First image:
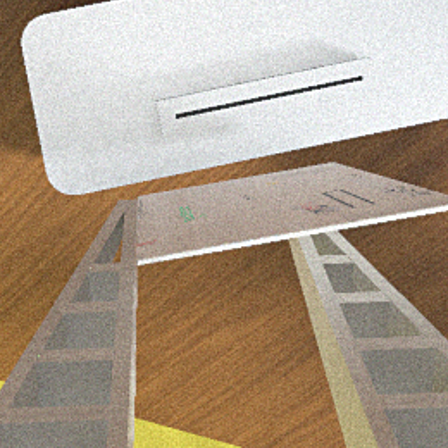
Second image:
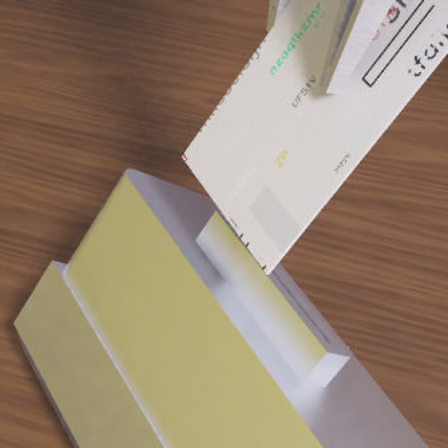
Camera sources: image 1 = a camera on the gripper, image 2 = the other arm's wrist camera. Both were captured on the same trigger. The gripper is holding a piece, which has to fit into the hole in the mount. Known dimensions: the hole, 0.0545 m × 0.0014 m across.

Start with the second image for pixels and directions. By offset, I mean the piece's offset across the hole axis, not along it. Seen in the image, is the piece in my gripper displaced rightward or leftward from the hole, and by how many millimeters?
Leftward, 24 mm
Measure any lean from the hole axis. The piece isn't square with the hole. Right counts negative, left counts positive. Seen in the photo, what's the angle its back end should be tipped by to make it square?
2°
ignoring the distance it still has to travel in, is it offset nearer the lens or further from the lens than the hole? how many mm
nearer the lens, 5 mm
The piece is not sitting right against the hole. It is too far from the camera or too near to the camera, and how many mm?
Too near to the camera, by 5 mm.
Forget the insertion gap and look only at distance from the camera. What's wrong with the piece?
Too close to the camera.
